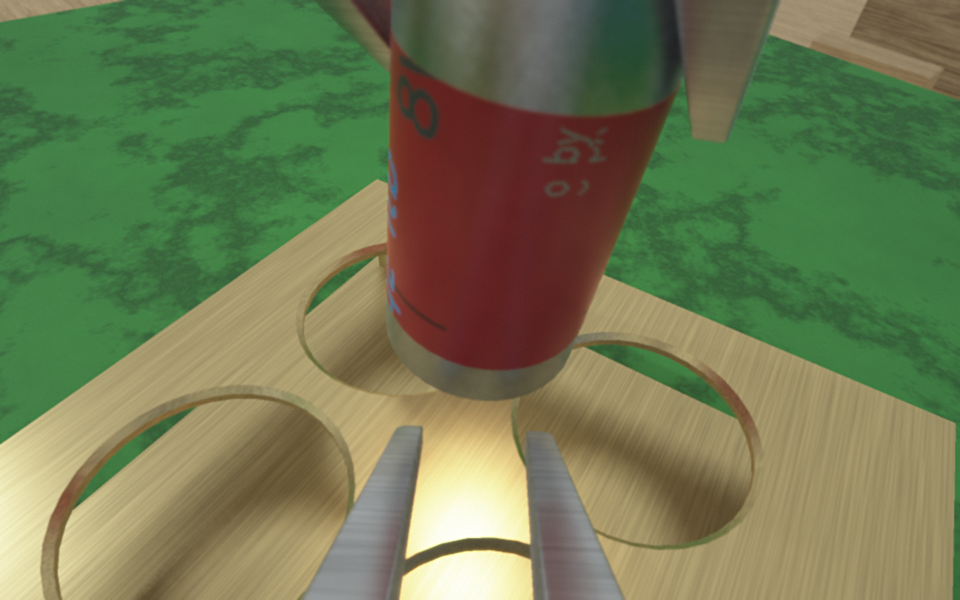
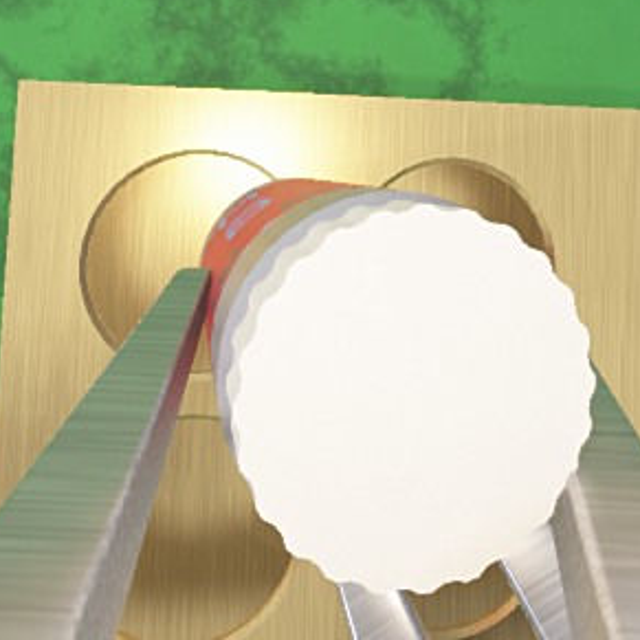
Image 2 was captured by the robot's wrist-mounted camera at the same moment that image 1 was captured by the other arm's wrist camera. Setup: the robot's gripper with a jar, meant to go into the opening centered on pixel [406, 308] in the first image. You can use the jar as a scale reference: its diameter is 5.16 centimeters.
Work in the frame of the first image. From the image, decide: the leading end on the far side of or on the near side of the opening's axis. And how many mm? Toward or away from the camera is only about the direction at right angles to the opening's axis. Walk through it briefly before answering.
Leading end at [480, 324], opening at [406, 308]
Gap along the axis ≈ 9.1 mm
Pushed straight in, it lands at [478, 346]
Its miss has a component of 36.9 px to the near side
Scale that way ≈ 2.5 px/mm
Offset = 36.9 / 2.5 = 14.8 mm
Answer: 14.8 mm to the near side
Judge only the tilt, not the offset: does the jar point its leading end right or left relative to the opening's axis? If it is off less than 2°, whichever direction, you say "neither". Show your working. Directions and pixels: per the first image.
Leading end at [480, 324]
50 mm back along its center line: [510, 176]
If it were straight, that would be at [493, 168]
The difference has a component of 16.7 px right
At about 4.63 px/mm, that's 16.7 / 4.63 = 3.6 mm
Its tail end leans asin(3.6 / 50) = 4° that way, so its leading end points left
Answer: Left
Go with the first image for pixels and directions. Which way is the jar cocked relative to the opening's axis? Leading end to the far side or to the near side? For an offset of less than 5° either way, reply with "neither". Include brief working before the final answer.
If it were straight, the jar would be seen about 43° from end-on
It's seen about 40° from end-on
Its tail end leans 43 - 40 = 3° to the near side, so its leading end points to the far side
Answer: neither
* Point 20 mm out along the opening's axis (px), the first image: [404, 258]
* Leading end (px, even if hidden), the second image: [293, 270]
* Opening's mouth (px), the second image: [199, 263]
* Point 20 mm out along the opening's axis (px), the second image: [194, 273]
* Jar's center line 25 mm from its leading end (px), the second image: [309, 285]
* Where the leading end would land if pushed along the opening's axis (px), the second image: [291, 266]
